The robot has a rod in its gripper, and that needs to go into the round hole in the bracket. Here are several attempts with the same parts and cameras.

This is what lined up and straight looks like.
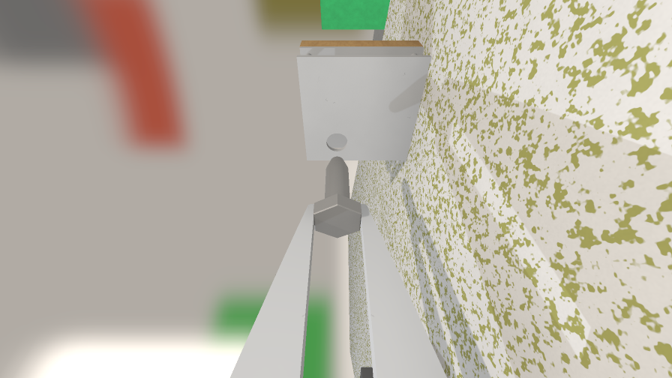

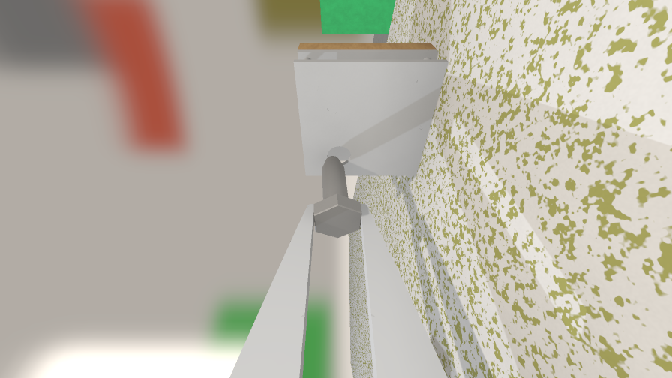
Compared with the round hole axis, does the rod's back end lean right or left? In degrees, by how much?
4° right
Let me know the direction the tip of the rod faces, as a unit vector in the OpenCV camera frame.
[-0.06, -0.70, 0.71]

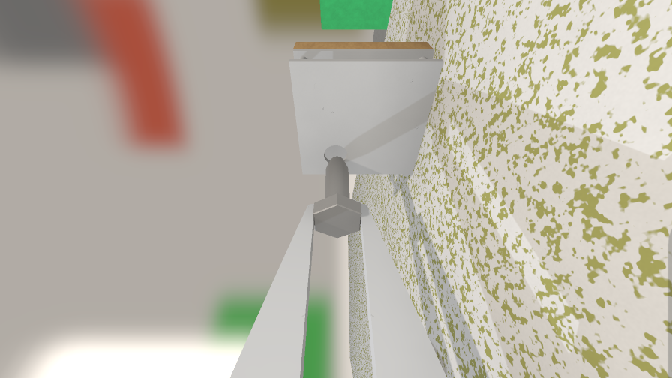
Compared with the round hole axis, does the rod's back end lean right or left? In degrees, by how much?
0°
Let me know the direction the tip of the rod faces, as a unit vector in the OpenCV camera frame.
[0.00, -0.69, 0.72]

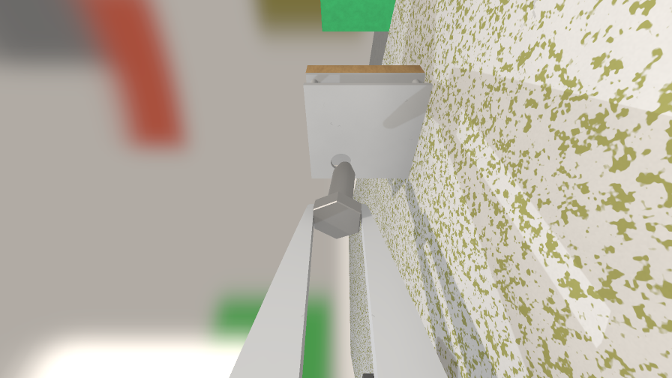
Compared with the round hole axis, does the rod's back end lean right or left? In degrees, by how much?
6° left
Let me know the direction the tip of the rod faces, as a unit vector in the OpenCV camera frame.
[0.11, -0.62, 0.78]

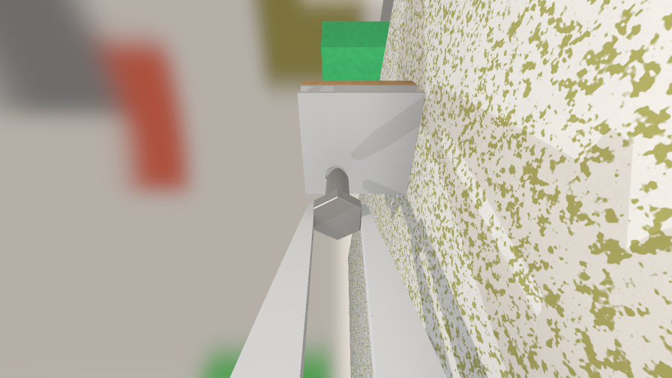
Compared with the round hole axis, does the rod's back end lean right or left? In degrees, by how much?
0°
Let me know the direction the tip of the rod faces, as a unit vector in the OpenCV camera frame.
[0.01, -0.51, 0.86]

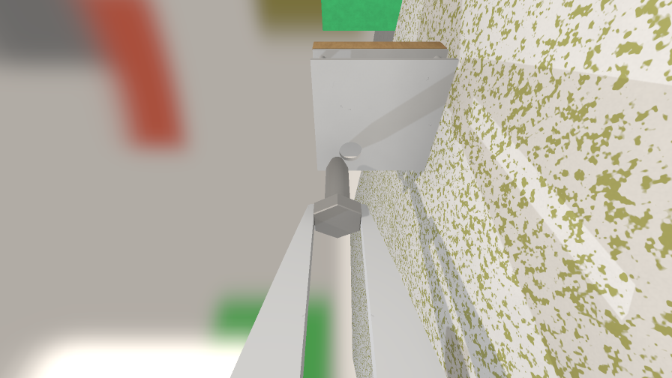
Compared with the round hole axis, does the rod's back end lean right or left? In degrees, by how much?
0°
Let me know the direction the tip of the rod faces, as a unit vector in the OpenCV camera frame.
[0.00, -0.69, 0.72]

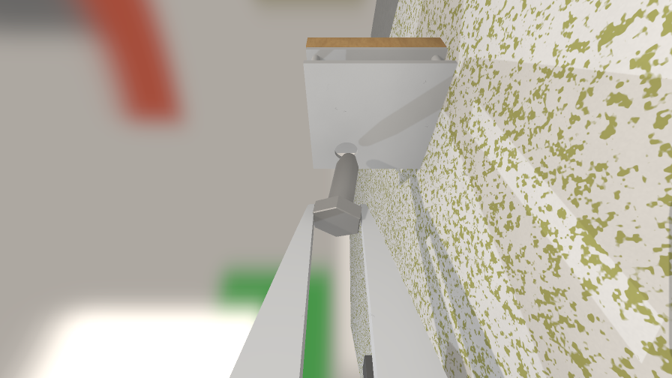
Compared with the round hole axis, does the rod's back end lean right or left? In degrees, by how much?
9° left
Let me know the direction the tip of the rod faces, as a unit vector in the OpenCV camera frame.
[0.16, -0.75, 0.65]

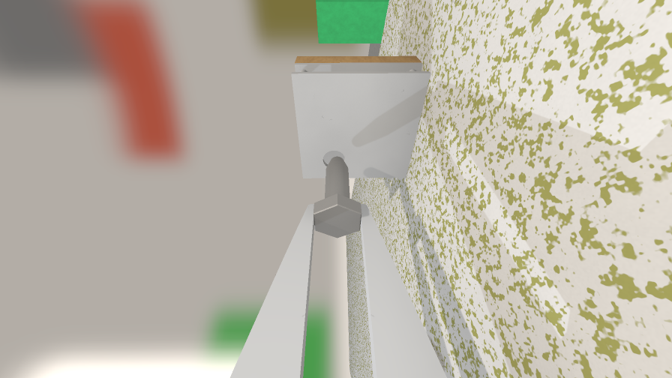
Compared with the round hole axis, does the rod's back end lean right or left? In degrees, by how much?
1° left
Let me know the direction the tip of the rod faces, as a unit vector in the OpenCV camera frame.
[0.00, -0.69, 0.72]
